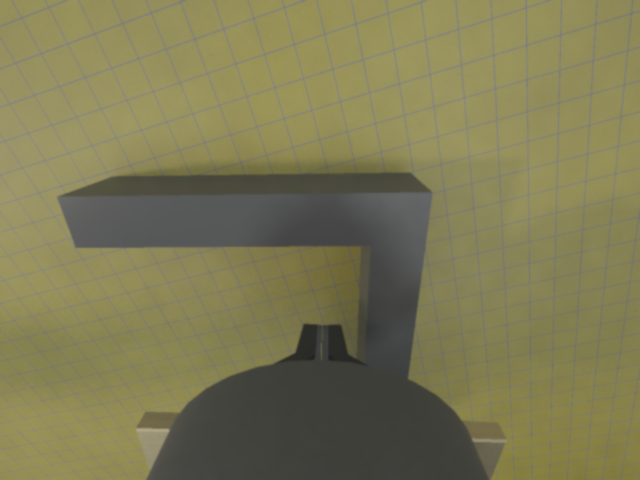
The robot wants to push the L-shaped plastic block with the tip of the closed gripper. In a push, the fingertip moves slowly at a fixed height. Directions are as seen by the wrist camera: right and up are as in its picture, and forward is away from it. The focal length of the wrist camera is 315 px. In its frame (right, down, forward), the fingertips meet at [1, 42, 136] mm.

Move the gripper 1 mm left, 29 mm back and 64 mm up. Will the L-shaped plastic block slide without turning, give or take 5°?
Yes

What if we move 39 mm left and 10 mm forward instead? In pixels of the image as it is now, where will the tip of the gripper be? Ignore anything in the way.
[237, 329]

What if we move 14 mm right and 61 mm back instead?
[380, 413]

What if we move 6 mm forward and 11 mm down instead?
[322, 357]

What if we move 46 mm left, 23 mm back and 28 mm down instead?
[195, 434]

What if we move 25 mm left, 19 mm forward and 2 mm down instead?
[270, 329]
